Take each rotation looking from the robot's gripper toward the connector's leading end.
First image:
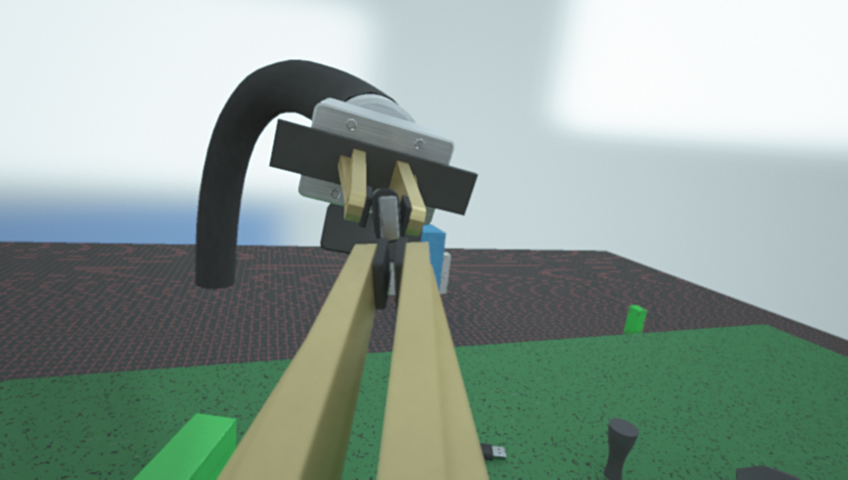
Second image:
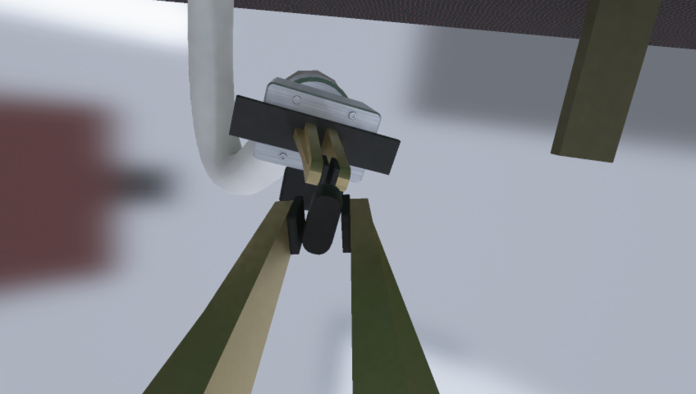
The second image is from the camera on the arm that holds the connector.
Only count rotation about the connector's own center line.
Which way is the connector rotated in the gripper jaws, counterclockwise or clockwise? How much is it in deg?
18° clockwise

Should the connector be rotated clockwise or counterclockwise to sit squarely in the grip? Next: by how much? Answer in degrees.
18° counterclockwise
